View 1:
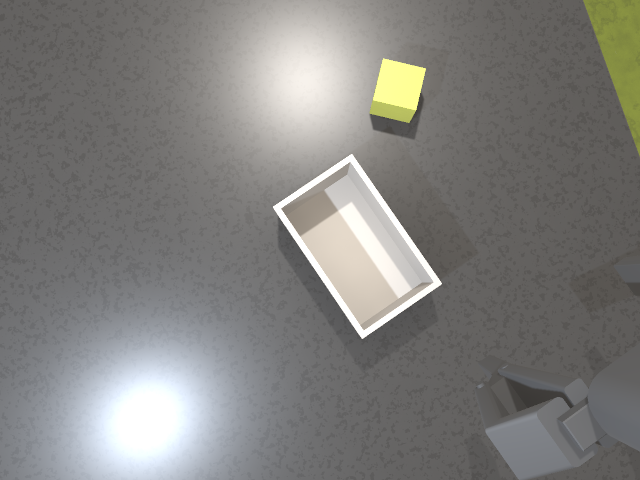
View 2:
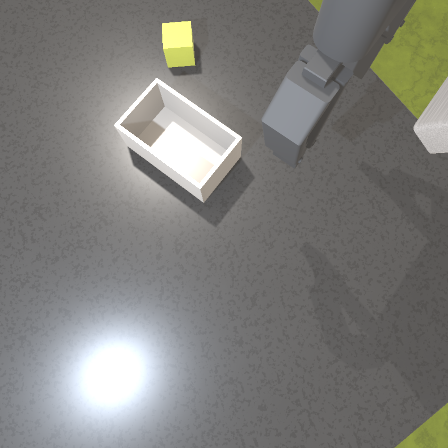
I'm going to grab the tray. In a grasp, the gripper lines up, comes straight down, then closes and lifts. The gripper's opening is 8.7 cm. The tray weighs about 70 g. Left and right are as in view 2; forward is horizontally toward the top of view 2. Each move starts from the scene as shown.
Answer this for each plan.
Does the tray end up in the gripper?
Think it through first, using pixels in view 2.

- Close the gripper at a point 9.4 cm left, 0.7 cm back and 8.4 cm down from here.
Open fingertips: [182, 194] and [233, 130]
Their height above the table: 1.7 cm
Way in: clear.
The fingers overlap it by 3.0 cm from their tips.
Width at the pads: 6.4 cm
Once gripped, the pads press on it head-on.
Weight: about 70 g
Center of mass: [181, 144], 3.4 cm horizontally from the middle of where it's gripped
The pads can hold that.
Answer: Yes.

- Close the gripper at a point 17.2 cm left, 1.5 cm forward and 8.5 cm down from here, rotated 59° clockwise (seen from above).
Open fingertips: [94, 138] and [176, 145]
Their height above the table: 1.6 cm
Way in: clear.
The fingers overlap it by 3.1 cm from their tips.
Width at the pads: 2.5 cm
Once gripped, the pads press on it about 20° from head-on.
Weight: about 70 g
Center of mass: [181, 144], 5.3 cm horizontally from the middle of where it's gripped
The pads can hold that.
Answer: Yes.

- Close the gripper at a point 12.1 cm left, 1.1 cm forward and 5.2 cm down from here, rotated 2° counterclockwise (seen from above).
Open fingertips: [151, 165] and [205, 95]
Their height above the table: 4.9 cm
Way in: clear.
Between the pads: nothing. They close 0.2 cm short of it.
Answer: No.

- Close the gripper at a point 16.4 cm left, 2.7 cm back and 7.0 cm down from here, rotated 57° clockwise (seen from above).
Open fingertips: [93, 172] and [181, 177]
Their height above the table: 3.1 cm
Way in: a finger hits the tray at [179, 168].
Answer: No.

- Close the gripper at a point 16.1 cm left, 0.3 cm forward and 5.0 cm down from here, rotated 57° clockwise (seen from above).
Open fingertips: [90, 134] and [181, 140]
Their height above the table: 5.1 cm
Way in: clear.
Between the pads: nothing. They close 0.4 cm short of it.
Answer: No.

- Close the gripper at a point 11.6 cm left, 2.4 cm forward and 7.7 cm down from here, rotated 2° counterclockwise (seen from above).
Open fingertips: [162, 163] and [211, 98]
Their height above the table: 2.4 cm
Way in: a finger hits the tray at [166, 160].
Answer: No.
